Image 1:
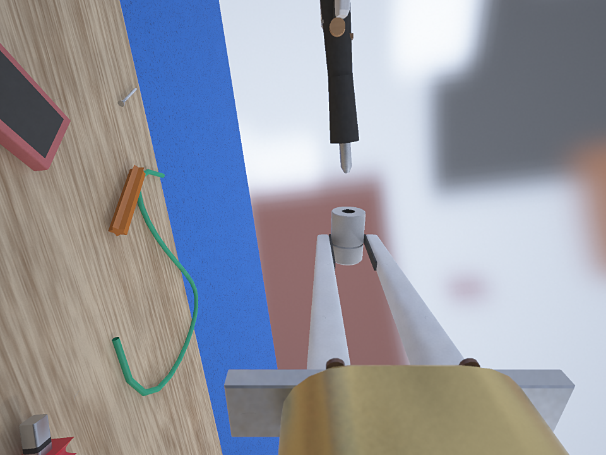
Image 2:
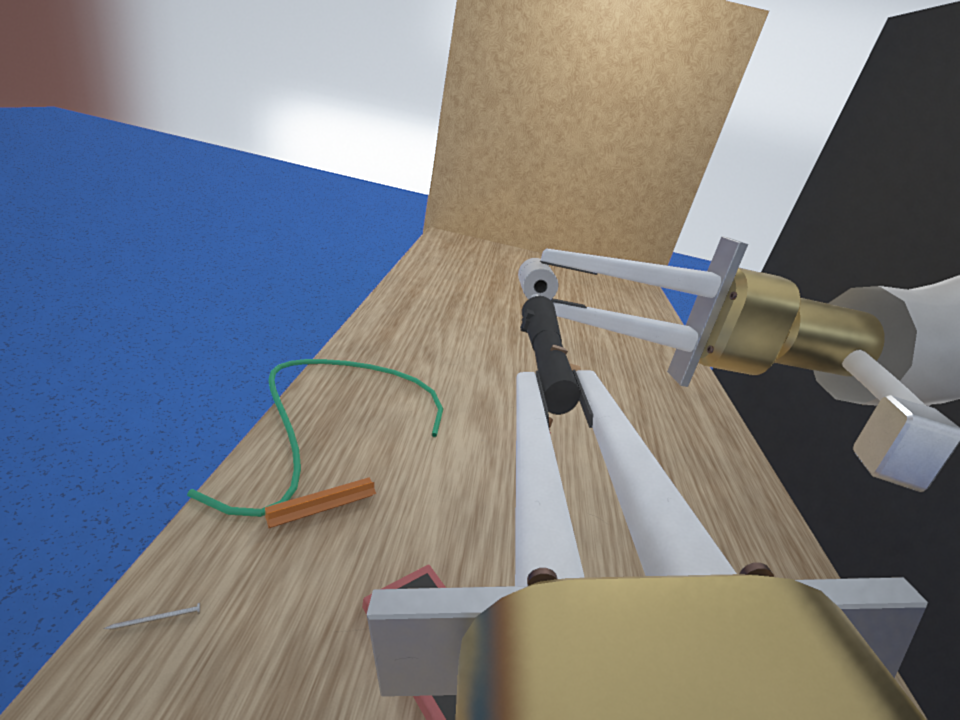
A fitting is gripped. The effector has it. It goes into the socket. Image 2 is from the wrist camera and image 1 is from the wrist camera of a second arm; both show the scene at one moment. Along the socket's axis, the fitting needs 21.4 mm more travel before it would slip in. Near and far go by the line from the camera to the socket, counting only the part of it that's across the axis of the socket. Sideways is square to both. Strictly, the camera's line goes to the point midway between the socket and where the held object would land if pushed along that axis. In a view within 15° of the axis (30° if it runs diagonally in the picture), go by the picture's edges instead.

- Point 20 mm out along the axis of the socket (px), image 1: (350, 177)
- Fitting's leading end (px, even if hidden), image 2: (534, 297)
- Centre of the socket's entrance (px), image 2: (540, 286)
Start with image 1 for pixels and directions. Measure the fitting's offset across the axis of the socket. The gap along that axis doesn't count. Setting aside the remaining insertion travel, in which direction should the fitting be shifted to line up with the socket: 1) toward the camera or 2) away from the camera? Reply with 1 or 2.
1
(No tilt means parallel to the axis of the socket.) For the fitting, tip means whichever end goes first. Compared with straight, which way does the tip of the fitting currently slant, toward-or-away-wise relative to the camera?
Away from the camera
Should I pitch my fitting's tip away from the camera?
No.
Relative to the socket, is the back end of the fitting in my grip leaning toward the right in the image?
No
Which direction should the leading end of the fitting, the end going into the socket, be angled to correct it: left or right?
left
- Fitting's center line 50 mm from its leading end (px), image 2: (546, 342)
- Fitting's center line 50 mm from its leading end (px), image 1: (340, 77)
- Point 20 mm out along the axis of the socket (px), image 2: (545, 296)
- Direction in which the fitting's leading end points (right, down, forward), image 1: [0.11, 0.93, 0.36]
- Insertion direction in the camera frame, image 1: [0.00, 0.94, 0.34]
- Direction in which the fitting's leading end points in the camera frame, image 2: [-0.02, -0.49, 0.87]
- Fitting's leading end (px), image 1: (346, 172)
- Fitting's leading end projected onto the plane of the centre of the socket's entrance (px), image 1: (344, 208)
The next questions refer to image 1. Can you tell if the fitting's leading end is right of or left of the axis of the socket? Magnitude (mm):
Left, 2 mm
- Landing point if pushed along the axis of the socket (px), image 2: (530, 286)
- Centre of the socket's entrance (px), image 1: (348, 211)
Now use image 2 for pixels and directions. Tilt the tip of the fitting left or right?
Left
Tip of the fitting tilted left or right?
Right
